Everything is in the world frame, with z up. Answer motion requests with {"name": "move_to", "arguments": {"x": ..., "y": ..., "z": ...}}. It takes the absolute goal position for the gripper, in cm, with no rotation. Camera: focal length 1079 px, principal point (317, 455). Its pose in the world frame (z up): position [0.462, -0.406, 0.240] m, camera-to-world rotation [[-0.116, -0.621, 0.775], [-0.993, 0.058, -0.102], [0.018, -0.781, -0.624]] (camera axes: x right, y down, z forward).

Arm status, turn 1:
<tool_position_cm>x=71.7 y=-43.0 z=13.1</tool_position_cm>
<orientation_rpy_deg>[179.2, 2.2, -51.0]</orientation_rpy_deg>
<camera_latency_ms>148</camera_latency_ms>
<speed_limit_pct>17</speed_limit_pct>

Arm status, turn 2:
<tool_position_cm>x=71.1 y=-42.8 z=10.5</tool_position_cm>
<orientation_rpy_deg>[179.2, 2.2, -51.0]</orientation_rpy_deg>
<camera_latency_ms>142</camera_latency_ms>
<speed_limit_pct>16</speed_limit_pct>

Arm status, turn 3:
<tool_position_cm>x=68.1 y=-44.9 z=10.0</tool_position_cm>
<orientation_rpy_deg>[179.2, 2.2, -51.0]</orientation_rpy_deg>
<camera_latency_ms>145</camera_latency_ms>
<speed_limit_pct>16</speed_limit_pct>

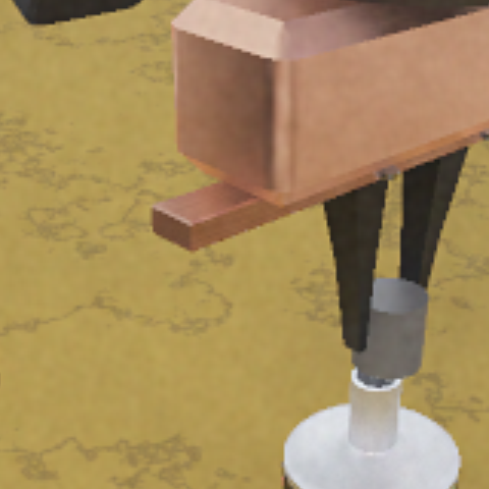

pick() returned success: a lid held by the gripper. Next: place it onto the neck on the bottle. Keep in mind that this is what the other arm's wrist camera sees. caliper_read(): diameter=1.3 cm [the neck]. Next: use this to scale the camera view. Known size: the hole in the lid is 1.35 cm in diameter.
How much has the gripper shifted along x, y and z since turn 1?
x=-3.6 y=-1.9 z=-3.1
